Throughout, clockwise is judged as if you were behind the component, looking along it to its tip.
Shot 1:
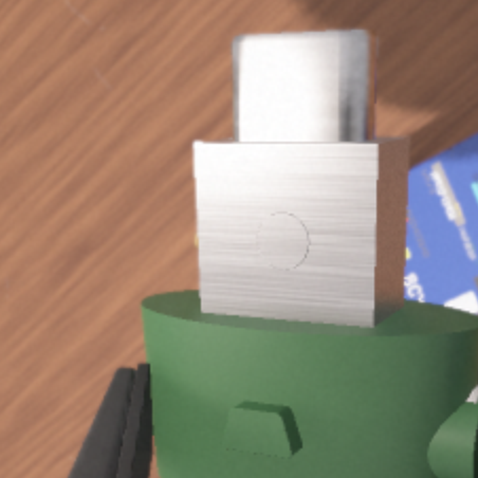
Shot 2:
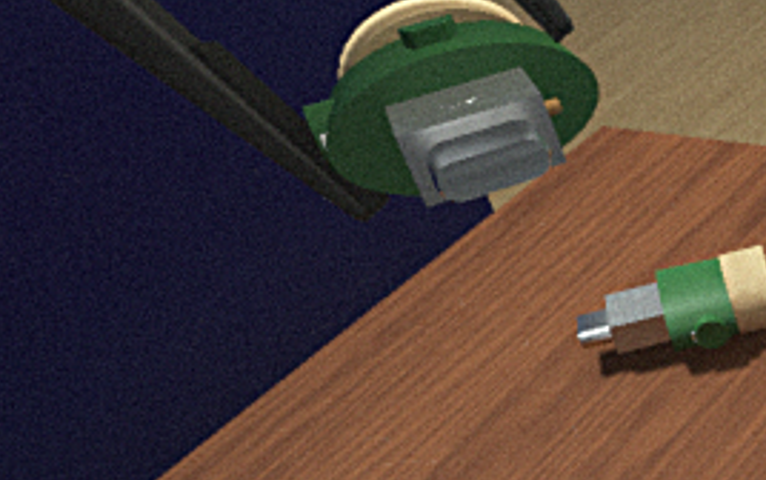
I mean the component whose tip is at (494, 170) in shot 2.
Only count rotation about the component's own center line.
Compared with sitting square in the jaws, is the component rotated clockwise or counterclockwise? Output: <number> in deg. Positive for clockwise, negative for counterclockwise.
-26
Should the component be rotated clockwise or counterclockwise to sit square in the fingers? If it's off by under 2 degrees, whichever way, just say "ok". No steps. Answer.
clockwise
